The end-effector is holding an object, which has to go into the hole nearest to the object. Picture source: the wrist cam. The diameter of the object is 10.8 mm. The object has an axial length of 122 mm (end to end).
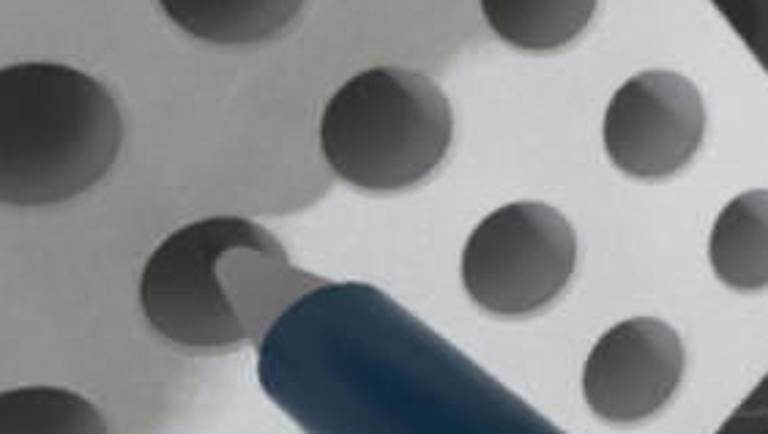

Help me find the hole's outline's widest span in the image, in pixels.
156
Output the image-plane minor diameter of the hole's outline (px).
126
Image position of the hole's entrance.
(219, 284)
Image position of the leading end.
(206, 239)
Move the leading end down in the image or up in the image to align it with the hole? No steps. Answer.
Down
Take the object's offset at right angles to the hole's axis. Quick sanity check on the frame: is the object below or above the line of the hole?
Above
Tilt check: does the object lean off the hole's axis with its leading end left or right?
Left
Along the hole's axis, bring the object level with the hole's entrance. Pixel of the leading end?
(202, 236)
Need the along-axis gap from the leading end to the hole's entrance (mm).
1.1
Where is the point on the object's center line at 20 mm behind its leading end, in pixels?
(315, 333)
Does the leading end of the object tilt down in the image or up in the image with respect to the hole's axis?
Up
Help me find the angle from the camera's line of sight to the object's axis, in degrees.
32
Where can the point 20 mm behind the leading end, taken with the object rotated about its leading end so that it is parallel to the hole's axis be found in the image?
(276, 303)
